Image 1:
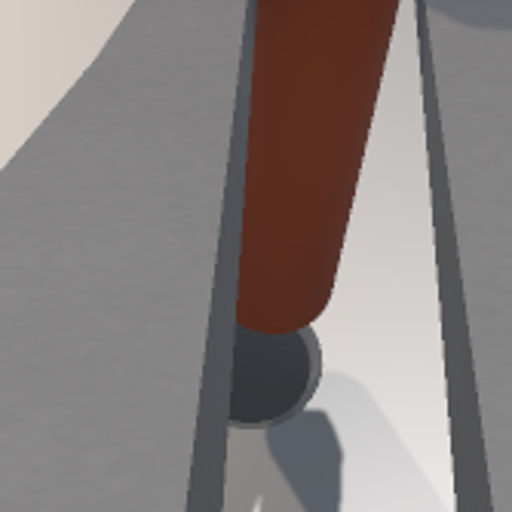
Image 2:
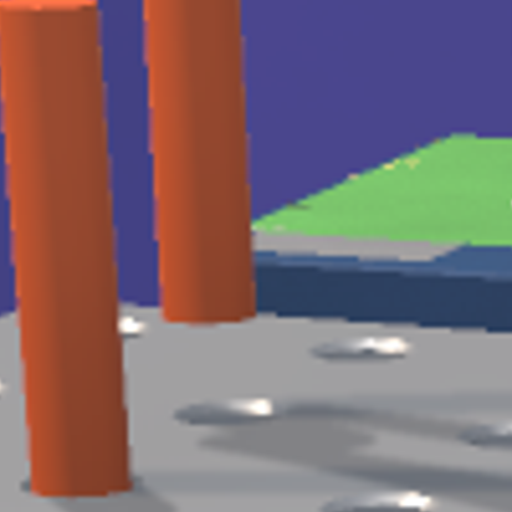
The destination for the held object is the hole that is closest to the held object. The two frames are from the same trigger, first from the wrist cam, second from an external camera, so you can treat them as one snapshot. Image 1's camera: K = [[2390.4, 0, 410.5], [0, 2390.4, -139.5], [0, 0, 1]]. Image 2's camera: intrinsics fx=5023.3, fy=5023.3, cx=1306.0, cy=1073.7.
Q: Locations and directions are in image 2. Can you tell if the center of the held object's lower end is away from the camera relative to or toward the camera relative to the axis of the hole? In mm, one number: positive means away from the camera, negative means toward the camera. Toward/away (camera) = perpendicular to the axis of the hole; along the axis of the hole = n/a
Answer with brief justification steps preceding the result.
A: Image 2: leading end at (209, 317), hole at (230, 413)
Image 1: leading end at (273, 278), hole at (251, 361)
Let g be the gap along the axis, d the offset away from image 2's camera, and s the offset to the right in image 2
s ≈ -1.6 mm
In image 2 it looks 10.5 mm out along the axis: 0.97 g + 0.22 d = 10.5
In image 1 it looks 1.3 mm across the axis (right is positive): 0.8 d + 0.6 s = 1.3
Solving: g = 10.2 mm, d = 2.8 mm
Answer: 2.8
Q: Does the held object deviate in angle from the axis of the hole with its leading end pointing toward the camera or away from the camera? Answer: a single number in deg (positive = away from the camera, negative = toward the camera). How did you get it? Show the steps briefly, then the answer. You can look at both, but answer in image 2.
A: If it were straight, the held object would be seen about 78° from end-on
It's seen about 81° from end-on
Its top leans 81 - 78 = 3° away from the camera, so its leading end points toward the camera
Answer: -3
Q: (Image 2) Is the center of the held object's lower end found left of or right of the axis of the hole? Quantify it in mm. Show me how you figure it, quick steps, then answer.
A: Leading end at (209, 317), hole at (230, 413)
Gap along the axis ≈ 10.1 mm
Pushed straight in, it lands at (215, 408)
Its miss has a component of 14.6 px left
Scale that way ≈ 9.32 px/mm
Offset = 14.6 / 9.32 = 1.6 mm
Answer: 1.6 mm left
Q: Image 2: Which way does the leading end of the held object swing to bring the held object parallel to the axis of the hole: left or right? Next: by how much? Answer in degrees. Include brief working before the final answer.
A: Leading end at (209, 317)
30 mm back along its center line: (193, 37)
If it were straight, that would be at (191, 39)
The difference has a component of 2.6 px right
At about 9.54 px/mm, that's 2.6 / 9.54 = 0.3 mm
Its top leans asin(0.3 / 30) = 1° that way, so its leading end points left
Answer: 1° right
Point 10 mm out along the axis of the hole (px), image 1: (254, 310)
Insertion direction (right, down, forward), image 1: [-0.08, 0.59, 0.81]
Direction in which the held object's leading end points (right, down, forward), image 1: [-0.13, 0.60, 0.79]
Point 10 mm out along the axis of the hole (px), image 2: (224, 322)
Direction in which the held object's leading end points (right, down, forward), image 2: [-0.01, 0.95, 0.30]
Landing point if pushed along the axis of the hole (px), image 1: (268, 330)
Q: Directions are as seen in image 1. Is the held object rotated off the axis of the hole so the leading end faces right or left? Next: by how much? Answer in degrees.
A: 3° left
